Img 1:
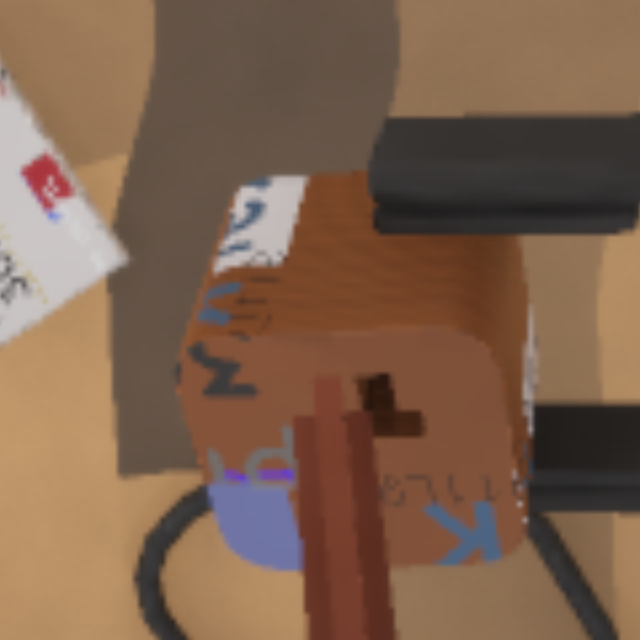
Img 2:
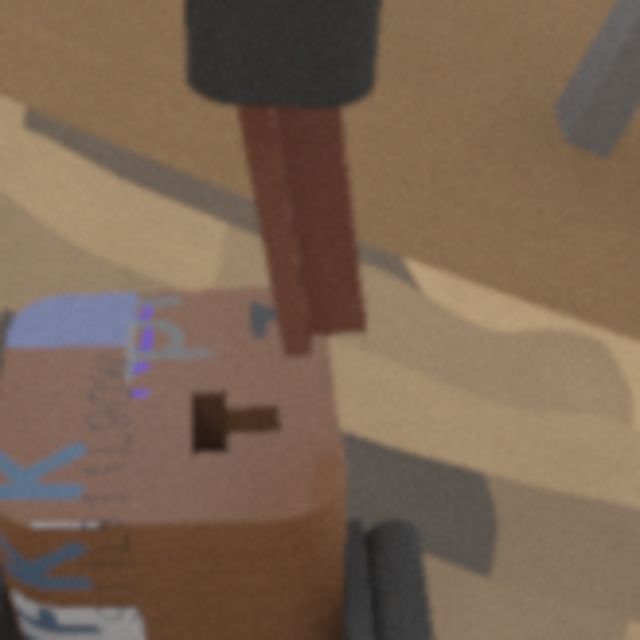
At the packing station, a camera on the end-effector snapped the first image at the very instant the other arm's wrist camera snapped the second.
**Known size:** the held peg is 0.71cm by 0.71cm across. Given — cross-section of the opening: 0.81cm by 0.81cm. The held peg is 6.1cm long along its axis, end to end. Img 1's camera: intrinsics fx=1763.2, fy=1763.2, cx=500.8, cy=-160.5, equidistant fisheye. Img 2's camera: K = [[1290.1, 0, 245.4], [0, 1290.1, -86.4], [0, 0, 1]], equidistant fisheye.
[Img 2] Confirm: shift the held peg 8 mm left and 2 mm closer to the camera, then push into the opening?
No. Tilt the held peg's tail end 5° right and 10° farther from the camera, pivoting on its tip. Turn it 6° counterclockwise, as seen from its tail end. Then make that move, and guide it straight in.
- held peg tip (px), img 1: (330, 404)
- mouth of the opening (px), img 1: (379, 406)
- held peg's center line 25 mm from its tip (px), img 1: (349, 618)
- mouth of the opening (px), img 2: (235, 420)
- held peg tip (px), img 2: (325, 324)
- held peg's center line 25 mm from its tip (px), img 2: (294, 118)
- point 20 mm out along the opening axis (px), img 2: (224, 250)
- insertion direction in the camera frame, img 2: [0.04, 0.92, 0.38]
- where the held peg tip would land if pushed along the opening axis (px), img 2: (326, 400)
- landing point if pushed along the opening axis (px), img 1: (343, 340)

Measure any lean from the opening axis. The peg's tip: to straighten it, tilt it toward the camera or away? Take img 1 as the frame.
Away, by 2°.

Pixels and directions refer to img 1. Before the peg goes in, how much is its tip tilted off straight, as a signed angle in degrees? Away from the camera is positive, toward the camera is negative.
-2°
